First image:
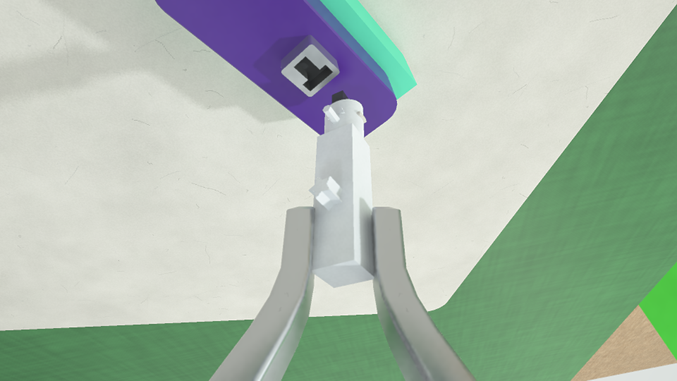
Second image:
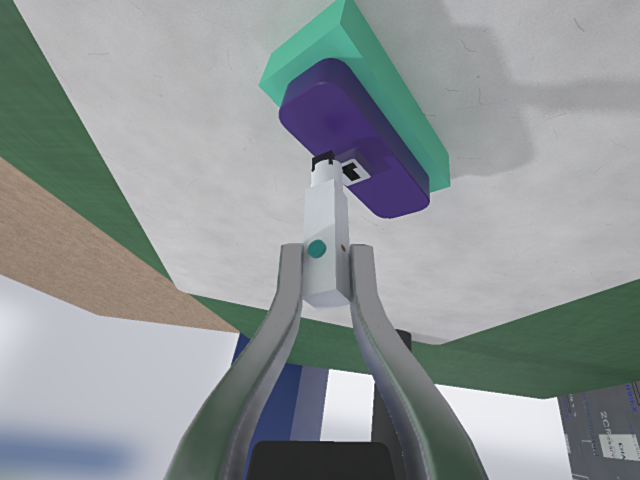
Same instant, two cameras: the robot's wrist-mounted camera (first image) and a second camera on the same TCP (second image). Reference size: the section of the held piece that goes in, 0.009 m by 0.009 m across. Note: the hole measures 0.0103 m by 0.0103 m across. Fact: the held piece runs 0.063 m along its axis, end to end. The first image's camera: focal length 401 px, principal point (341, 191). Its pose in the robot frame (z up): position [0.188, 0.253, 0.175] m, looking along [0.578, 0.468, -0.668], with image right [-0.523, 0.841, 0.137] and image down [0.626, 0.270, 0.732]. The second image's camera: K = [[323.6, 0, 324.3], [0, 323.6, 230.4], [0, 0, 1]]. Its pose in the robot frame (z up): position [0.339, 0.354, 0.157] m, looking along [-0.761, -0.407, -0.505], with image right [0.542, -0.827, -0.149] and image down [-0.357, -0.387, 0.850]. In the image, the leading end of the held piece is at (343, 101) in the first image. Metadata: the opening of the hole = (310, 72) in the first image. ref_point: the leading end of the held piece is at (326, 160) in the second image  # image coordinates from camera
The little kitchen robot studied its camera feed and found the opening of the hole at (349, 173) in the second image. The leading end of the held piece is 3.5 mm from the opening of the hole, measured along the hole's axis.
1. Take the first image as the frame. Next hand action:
Tilt the held piece's back end 9 degrees to the right and 5 degrees toward the viewer, pivoting on its leading end. Turn it 11 degrees anticlockwise, as seen from its back end. Shift the held piece 0.0087 m to the left and 0.0112 m toward the viewer. Then push it straight in.
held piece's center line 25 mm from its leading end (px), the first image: (343, 157)
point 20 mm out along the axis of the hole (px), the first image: (316, 108)
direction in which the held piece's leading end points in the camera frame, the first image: [0.01, -0.80, 0.59]
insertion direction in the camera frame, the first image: [-0.14, -0.73, 0.67]
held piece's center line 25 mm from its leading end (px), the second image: (326, 205)
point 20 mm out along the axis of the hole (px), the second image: (344, 209)
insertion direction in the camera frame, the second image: [0.15, -0.85, 0.50]
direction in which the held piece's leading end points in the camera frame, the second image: [0.01, -0.80, 0.59]
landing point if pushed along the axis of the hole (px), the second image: (328, 154)
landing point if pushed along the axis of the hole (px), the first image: (342, 95)
